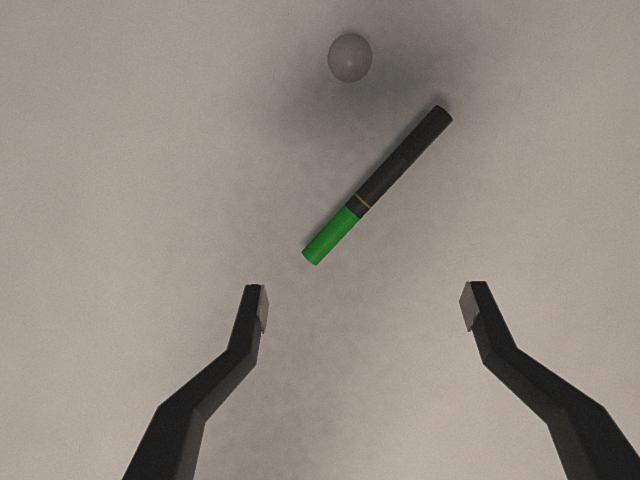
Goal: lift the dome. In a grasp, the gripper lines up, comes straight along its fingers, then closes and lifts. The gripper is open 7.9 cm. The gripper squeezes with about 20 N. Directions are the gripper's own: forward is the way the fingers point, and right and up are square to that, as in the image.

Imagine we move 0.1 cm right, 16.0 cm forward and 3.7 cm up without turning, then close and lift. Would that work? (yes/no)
no
